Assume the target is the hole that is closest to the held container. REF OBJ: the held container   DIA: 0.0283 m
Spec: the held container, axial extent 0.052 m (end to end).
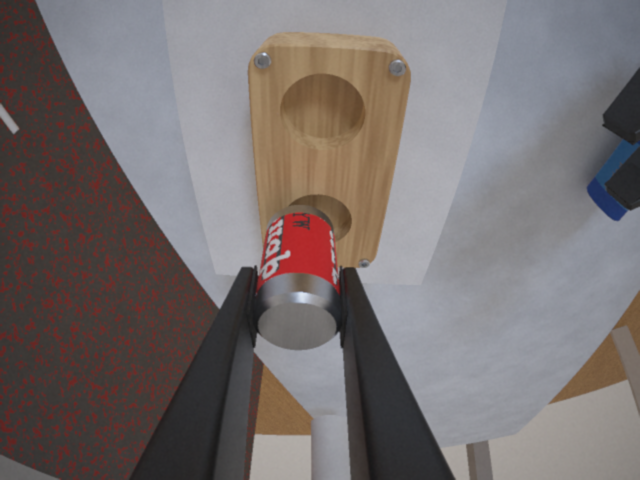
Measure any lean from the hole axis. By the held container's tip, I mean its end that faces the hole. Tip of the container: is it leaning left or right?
Left.
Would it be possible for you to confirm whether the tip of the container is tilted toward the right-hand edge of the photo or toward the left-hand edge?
It is tilted toward the left-hand edge.
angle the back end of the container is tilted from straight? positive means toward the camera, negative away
+8°
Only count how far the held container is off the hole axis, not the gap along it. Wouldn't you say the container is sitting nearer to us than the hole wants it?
No
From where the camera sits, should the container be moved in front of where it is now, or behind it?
in front
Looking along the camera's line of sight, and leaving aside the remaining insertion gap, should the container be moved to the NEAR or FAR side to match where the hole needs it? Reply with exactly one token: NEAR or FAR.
NEAR
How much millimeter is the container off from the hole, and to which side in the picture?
7.0 mm to the left
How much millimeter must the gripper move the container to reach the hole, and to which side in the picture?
7.0 mm to the right
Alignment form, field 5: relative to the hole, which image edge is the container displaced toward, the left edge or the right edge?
Left edge
